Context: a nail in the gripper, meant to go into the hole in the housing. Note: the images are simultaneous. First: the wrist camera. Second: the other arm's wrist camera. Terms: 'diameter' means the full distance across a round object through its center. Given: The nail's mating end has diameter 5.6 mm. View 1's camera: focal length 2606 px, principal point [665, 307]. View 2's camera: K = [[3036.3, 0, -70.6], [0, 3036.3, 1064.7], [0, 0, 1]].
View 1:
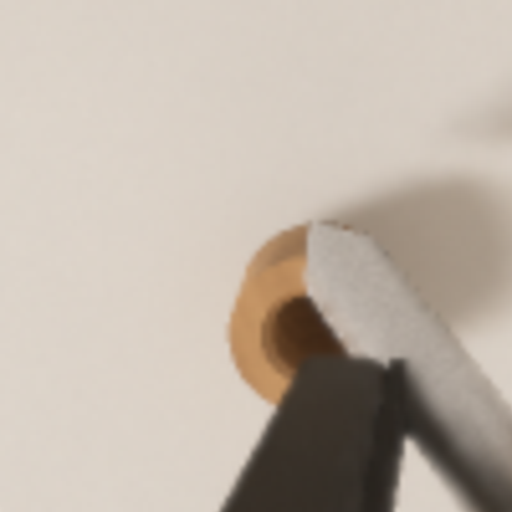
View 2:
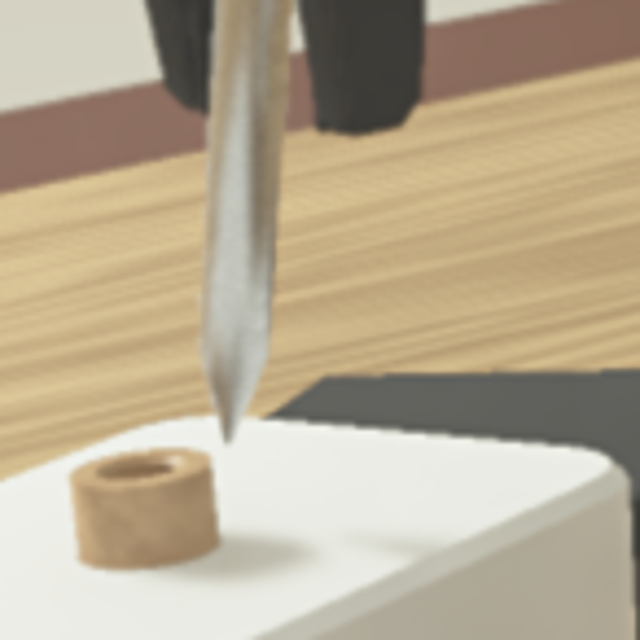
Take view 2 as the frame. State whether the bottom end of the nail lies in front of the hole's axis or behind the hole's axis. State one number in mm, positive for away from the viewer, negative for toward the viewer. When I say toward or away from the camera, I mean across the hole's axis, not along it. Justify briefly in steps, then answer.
View 2: tip at [228, 441], hole at [140, 467]
View 1: tip at [314, 228], hole at [314, 338]
Let g be the gap along the axis, d the offset away from view 2's camera, and s the offset to the right in view 2
s ≈ 7.1 mm
In view 2 it looks 1.1 mm out along the axis: 0.97 g + 0.25 d = 1.1
In view 1 it looks -1.8 mm across the axis (right is positive): -0.98 d + 0.2 s = -1.8
Solving: g = 0.3 mm, d = 3.3 mm
Final answer: 3.3
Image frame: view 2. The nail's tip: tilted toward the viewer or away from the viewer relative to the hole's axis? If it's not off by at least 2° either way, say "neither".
away
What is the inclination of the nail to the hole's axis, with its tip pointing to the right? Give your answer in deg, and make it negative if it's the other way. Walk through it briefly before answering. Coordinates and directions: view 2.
Tip at [228, 441]
30 mm back along its center line: [249, 86]
If it were straight, that would be at [188, 50]
The difference has a component of 54.0 px to the right
At about 13.62 px/mm, that's 54.0 / 13.62 = 4.0 mm
Its back end leans asin(4.0 / 30) = 8° that way, so its tip points to the left
Final answer: -8
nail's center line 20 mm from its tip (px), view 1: [401, 344]
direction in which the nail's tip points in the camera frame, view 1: [-0.37, -0.36, 0.86]
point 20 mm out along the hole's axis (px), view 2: [110, 209]
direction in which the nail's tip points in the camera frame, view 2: [0.02, 0.72, 0.69]
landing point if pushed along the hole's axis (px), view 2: [228, 445]
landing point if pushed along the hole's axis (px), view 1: [315, 227]
